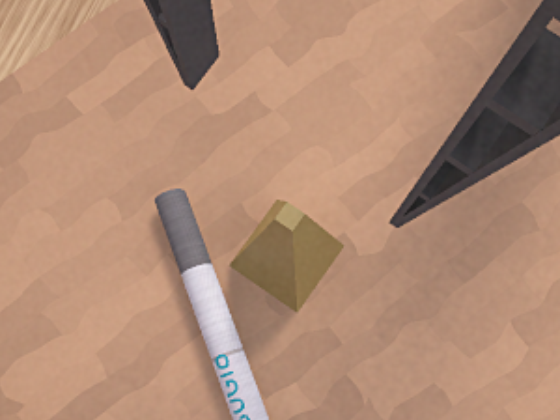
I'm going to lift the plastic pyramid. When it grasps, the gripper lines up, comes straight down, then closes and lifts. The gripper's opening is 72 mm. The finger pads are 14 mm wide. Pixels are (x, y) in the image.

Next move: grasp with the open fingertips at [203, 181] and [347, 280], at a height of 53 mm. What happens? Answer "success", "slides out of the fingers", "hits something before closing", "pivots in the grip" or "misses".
success
